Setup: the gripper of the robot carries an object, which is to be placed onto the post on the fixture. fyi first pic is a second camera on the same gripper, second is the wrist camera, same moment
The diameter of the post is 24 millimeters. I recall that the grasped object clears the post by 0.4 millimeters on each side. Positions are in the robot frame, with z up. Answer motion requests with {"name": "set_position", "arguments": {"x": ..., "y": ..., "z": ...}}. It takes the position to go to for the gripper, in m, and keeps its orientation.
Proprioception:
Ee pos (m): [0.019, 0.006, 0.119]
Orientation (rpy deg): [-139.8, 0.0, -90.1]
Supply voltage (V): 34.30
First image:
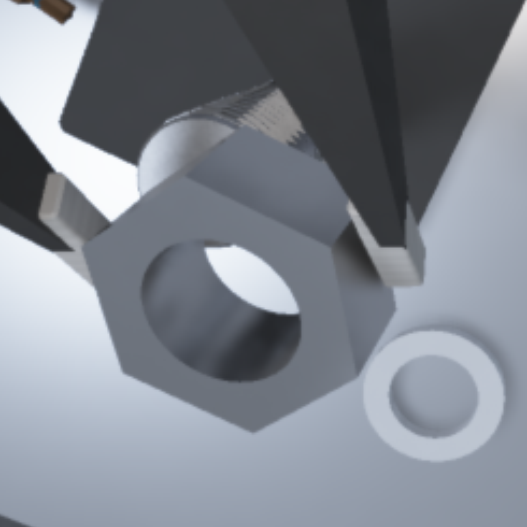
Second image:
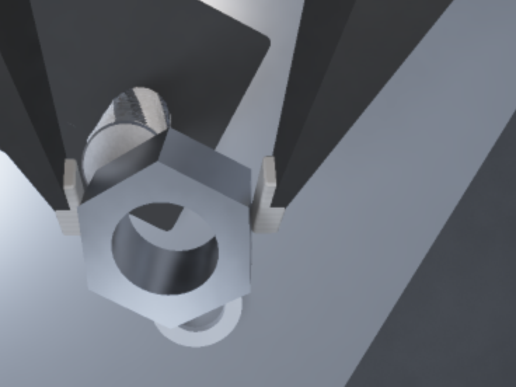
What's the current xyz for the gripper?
[0.019, 0.006, 0.119]
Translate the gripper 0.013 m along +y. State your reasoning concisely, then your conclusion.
Now at [0.019, 0.006, 0.119]
Move by [0.000, 0.013, 0.000]
x: 0.019 + 0.000 = 0.019
y: 0.006 + 0.013 = 0.019
z: 0.119 + 0.000 = 0.119
So: {"name": "set_position", "arguments": {"x": 0.019, "y": 0.019, "z": 0.119}}
